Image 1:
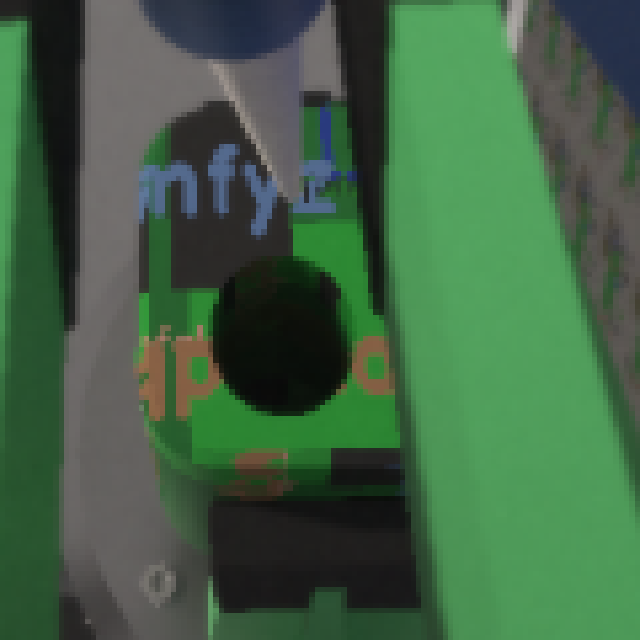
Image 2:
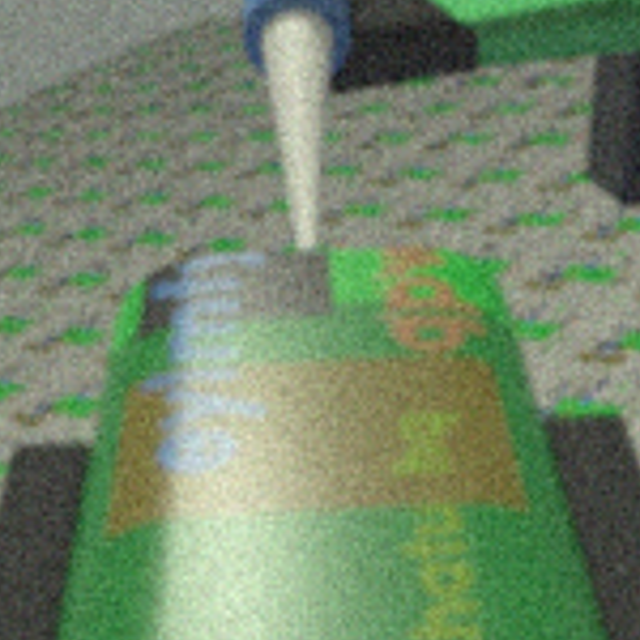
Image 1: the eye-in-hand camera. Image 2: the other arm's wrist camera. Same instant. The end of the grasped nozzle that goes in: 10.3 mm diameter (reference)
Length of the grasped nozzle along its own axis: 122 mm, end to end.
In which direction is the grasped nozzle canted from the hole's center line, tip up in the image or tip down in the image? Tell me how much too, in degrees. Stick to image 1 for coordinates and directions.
0.0°
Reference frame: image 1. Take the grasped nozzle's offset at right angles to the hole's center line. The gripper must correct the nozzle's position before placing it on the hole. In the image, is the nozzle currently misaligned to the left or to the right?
To the right
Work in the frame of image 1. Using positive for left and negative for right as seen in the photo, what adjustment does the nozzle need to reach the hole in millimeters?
+1 mm
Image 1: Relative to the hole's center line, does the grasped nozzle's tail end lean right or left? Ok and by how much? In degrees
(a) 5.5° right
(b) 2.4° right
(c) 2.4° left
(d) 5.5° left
d
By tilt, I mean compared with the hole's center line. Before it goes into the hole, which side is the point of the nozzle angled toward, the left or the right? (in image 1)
It's angled toward the right.
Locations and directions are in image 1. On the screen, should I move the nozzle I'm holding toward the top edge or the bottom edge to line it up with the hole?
bottom
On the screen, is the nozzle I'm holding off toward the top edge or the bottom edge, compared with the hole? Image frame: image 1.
top
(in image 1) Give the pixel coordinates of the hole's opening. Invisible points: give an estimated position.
(282, 333)
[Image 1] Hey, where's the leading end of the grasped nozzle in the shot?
(291, 190)
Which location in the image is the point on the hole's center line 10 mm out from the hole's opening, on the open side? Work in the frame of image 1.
(283, 308)
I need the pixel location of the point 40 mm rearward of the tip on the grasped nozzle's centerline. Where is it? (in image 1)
(251, 33)
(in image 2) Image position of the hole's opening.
(380, 384)
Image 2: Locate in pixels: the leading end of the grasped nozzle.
(307, 254)
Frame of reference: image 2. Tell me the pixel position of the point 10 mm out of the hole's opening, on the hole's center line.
(373, 327)
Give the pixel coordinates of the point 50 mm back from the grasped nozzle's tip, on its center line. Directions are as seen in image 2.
(297, 52)
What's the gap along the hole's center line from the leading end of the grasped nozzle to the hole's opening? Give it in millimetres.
27 mm
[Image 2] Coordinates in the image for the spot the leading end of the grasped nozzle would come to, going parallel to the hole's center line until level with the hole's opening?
(315, 395)
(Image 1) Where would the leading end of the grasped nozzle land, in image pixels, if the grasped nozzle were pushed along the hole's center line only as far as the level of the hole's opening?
(287, 270)
